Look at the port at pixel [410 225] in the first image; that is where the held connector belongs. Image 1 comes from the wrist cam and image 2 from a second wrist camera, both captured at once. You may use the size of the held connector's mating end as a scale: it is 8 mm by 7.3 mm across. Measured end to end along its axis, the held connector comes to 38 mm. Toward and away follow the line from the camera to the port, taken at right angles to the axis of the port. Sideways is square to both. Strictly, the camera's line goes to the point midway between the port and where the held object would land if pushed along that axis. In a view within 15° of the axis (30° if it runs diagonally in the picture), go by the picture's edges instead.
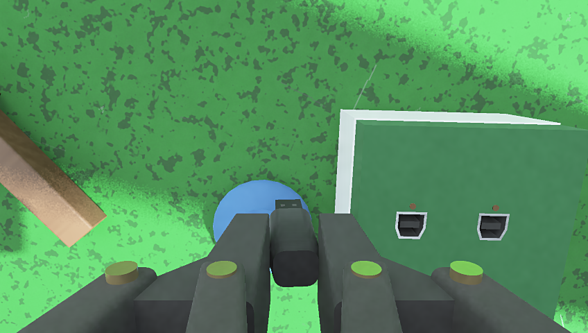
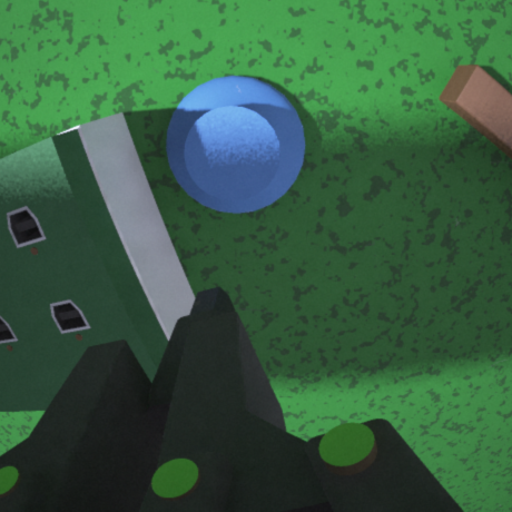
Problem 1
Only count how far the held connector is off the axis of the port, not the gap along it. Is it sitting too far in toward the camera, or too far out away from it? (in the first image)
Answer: Too far in toward the camera

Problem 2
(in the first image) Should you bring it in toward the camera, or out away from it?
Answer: Out away from it

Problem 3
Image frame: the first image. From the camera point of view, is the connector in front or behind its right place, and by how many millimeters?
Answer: In front, 22 mm

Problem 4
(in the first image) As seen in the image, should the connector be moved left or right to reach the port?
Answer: Right

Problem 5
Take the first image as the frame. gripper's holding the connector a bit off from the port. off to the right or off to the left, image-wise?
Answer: to the left

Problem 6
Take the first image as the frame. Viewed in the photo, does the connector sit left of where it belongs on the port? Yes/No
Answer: Yes

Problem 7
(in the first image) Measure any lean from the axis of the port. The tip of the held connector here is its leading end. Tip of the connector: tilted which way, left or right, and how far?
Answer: 2° to the left

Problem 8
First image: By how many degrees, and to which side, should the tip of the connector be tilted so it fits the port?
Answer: 2° to the right
